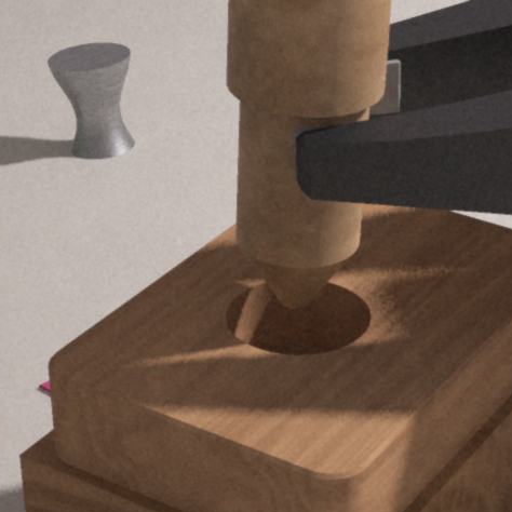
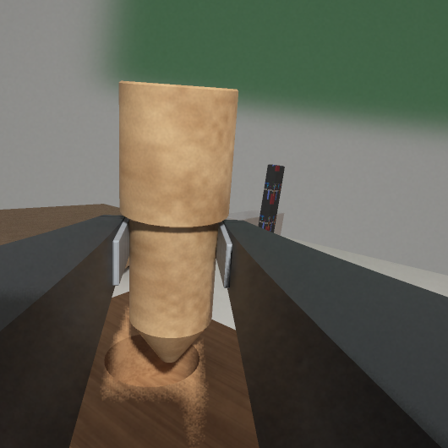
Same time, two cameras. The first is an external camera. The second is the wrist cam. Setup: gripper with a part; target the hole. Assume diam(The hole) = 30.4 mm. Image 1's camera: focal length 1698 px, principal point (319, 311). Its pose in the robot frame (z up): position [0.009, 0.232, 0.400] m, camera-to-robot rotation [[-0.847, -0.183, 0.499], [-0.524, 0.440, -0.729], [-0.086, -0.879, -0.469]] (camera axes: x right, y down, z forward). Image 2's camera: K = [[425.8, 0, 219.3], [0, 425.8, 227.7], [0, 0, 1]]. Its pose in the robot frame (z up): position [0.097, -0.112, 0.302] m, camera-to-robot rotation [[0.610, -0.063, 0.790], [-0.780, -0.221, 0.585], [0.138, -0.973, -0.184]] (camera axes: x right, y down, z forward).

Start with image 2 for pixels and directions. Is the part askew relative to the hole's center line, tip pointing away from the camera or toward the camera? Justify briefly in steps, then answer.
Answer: Tip at (169, 357)
50 mm back along its center line: (175, 208)
If it were straight, that would be at (175, 206)
The difference has a component of 1.6 px toward the camera
At about 0.81 px/mm, that's 1.6 / 0.81 = 2.0 mm
Its rear end leans asin(2.0 / 50) = 2° that way, so its tip points away from the camera
=> Away
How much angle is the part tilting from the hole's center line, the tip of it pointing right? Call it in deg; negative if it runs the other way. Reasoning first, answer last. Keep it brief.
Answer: Tip at (169, 357)
50 mm back along its center line: (175, 208)
If it were straight, that would be at (175, 206)
The difference has a component of 0.4 px left
At about 3.47 px/mm, that's 0.4 / 3.47 = 0.1 mm
Its rear end leans asin(0.1 / 50) = 0° that way
=> 0
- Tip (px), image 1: (294, 301)
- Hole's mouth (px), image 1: (298, 315)
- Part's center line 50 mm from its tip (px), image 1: (305, 82)
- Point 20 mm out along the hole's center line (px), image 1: (299, 231)
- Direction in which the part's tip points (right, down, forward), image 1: [-0.05, 0.85, 0.52]
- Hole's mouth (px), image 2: (152, 357)
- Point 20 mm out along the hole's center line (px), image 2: (154, 300)
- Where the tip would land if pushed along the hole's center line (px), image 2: (169, 357)
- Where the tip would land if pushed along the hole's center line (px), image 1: (294, 302)
